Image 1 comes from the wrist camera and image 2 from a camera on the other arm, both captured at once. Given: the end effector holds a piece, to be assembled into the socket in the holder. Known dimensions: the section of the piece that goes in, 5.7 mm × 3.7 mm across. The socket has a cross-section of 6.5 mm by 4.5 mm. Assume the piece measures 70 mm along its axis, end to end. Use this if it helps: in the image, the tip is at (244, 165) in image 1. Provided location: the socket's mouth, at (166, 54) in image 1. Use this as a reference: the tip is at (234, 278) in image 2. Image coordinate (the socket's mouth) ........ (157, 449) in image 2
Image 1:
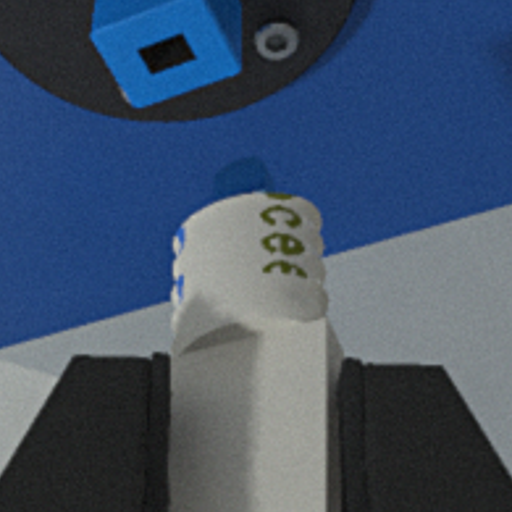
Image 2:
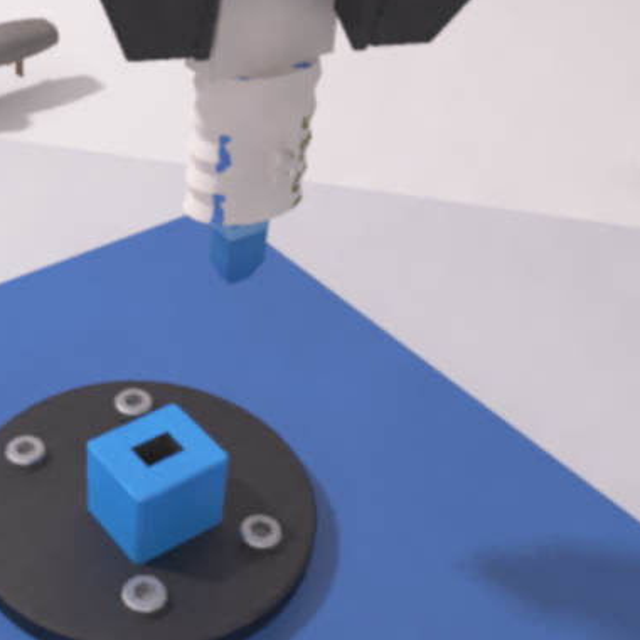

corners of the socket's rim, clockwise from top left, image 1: (136, 49), (182, 32), (197, 58), (151, 75)
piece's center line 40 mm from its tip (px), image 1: (253, 452)
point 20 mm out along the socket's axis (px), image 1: (159, 158)
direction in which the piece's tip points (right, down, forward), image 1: [0.08, -0.70, 0.71]
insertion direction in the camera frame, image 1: [0.09, -0.73, 0.68]
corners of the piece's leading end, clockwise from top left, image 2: (220, 277), (239, 271), (248, 278), (229, 285)
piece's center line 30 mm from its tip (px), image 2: (261, 45)
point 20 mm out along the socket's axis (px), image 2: (163, 338)
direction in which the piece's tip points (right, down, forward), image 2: [-0.02, 0.75, 0.66]
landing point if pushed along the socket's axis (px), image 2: (218, 422)
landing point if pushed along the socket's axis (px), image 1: (244, 28)
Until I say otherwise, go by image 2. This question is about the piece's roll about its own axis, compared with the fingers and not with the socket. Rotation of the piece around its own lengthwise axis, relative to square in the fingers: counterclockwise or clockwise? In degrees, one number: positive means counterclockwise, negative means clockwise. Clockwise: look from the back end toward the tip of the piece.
21.9
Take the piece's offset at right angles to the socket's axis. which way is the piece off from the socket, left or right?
right
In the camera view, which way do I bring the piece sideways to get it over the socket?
To the left
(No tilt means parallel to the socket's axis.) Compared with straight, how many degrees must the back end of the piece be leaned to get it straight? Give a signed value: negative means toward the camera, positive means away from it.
-2.4°
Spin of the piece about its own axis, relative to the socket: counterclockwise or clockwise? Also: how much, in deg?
clockwise, 2.5°
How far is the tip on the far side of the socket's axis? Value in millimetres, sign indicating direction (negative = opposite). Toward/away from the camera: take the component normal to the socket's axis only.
6.4
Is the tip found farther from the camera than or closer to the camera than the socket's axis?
farther
